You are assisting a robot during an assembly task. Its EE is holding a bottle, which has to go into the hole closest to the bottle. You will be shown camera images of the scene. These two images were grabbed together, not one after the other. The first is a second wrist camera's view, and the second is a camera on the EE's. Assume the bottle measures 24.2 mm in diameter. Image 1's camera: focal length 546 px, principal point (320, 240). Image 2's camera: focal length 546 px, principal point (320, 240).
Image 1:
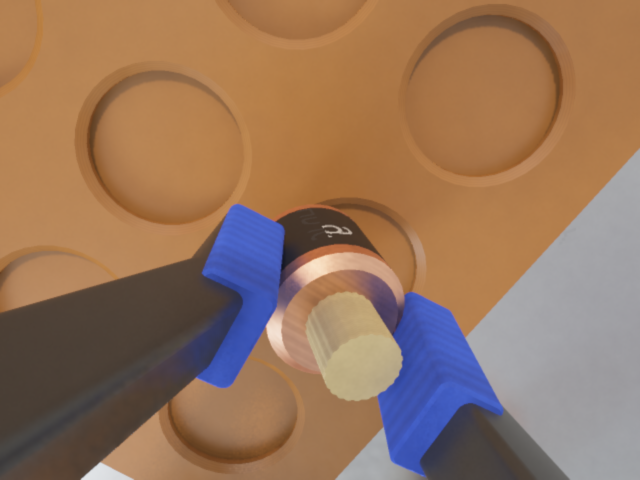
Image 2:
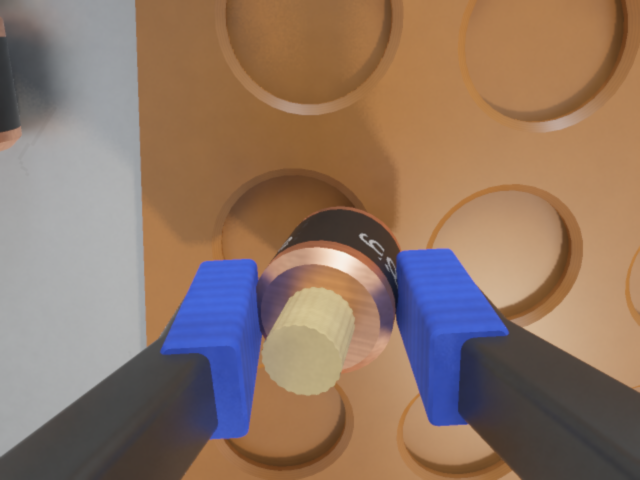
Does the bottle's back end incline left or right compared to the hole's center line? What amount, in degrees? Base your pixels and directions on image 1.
Right, 12.4 deg
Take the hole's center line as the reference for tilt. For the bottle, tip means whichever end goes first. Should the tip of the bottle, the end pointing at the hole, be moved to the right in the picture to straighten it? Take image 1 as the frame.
Yes
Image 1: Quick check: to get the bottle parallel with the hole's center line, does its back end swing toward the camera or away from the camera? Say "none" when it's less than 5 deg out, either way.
Toward
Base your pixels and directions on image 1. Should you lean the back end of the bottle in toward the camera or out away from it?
toward
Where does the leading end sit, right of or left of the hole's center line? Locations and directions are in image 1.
Left
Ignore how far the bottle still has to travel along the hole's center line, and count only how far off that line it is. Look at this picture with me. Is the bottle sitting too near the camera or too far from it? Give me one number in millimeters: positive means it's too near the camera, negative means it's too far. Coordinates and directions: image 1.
+7 mm
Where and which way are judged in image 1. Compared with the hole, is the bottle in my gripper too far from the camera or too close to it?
It's too close to the camera.
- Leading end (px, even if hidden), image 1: (306, 255)
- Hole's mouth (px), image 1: (346, 274)
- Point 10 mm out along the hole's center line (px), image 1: (350, 294)
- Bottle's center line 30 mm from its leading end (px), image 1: (349, 340)
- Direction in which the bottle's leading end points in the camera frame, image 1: [-0.25, -0.42, 0.87]
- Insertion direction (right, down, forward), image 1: [-0.03, -0.34, 0.94]
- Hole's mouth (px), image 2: (293, 248)
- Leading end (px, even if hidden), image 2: (345, 259)
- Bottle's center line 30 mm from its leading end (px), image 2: (312, 335)
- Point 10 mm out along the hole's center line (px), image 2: (293, 266)
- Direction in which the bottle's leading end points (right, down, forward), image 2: [0.22, -0.37, 0.90]
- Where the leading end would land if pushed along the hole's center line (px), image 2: (344, 251)
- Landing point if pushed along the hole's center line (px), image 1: (306, 248)
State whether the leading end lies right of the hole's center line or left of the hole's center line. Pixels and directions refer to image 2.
Right
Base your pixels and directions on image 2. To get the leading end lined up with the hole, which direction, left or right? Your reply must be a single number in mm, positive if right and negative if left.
-11
